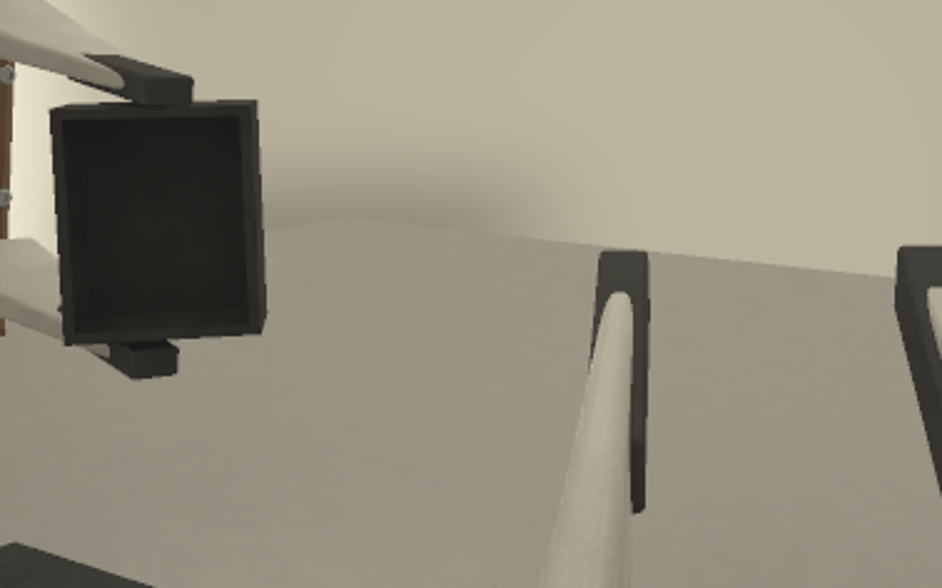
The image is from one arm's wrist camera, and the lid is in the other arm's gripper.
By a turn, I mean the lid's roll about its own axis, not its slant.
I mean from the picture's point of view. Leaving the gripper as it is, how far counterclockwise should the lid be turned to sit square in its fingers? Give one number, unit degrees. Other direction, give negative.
-6
